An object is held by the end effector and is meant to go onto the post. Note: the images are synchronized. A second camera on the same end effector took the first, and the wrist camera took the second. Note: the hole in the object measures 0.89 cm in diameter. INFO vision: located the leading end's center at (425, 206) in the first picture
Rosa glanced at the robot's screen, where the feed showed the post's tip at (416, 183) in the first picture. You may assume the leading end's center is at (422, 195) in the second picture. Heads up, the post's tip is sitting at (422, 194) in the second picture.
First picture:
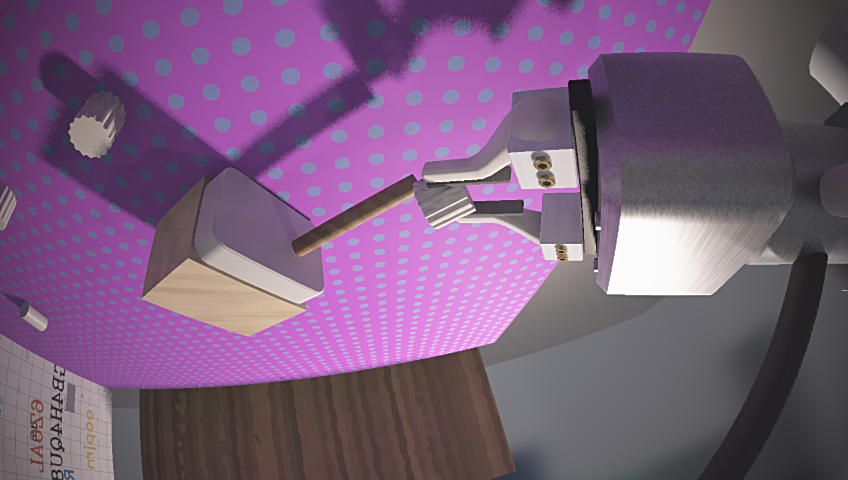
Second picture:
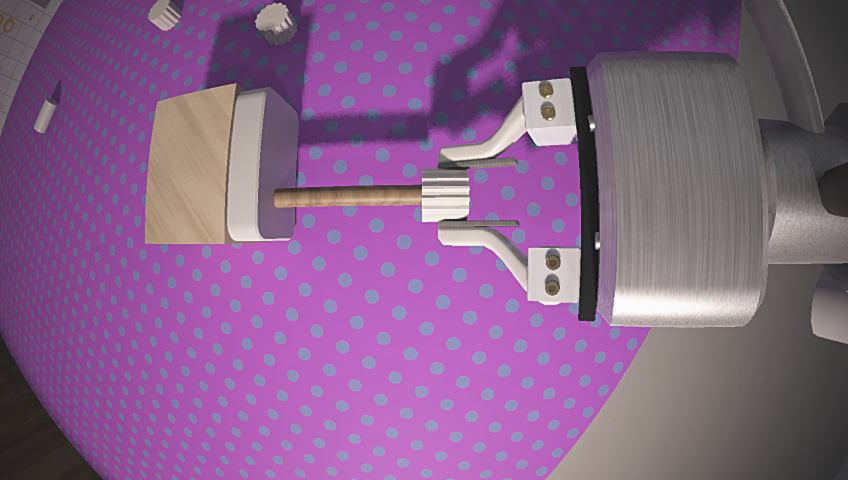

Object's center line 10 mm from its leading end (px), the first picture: (448, 194)
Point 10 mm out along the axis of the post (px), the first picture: (438, 172)
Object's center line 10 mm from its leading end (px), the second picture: (448, 195)
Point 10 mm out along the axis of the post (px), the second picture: (445, 194)
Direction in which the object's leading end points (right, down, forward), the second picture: [-1.00, 0.01, 0.01]
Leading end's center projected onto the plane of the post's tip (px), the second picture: (421, 195)
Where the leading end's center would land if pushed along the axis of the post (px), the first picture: (424, 206)
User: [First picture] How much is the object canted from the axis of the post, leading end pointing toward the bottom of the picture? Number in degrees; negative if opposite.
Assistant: 0
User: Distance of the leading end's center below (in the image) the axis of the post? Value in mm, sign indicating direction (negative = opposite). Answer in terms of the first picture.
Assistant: 10
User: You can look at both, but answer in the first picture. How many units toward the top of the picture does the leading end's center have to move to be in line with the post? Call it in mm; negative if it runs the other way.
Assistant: 10
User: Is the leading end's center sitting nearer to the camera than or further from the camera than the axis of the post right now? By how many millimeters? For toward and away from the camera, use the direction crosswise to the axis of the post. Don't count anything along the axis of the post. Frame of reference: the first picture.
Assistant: 7 mm nearer
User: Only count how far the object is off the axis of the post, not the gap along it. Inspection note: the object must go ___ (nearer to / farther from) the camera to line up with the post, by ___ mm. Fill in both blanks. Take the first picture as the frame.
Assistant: Farther from, 7 mm
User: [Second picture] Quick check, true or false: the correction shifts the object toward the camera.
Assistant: False
